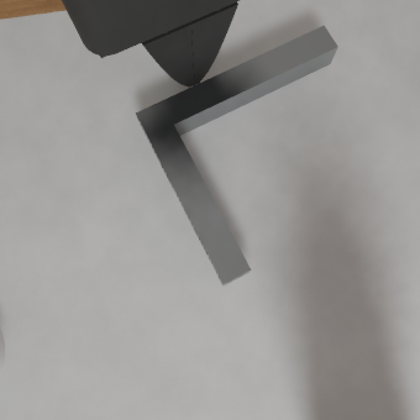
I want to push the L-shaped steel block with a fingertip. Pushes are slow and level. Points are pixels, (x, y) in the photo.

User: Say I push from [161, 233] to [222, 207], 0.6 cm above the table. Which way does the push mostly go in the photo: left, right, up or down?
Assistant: right

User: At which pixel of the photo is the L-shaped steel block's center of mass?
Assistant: [221, 135]

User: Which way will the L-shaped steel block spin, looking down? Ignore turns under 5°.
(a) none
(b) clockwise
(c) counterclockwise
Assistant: c
